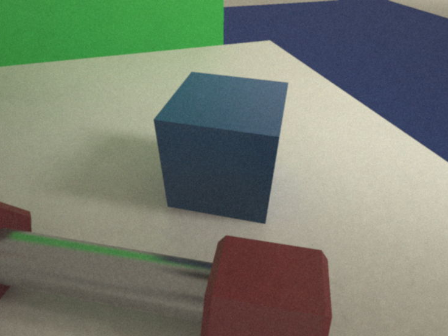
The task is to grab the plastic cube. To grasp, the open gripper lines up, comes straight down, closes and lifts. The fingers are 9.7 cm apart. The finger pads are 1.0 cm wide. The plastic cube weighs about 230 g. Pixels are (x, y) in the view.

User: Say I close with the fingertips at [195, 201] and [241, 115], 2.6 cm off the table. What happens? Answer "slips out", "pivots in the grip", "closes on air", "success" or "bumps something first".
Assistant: success
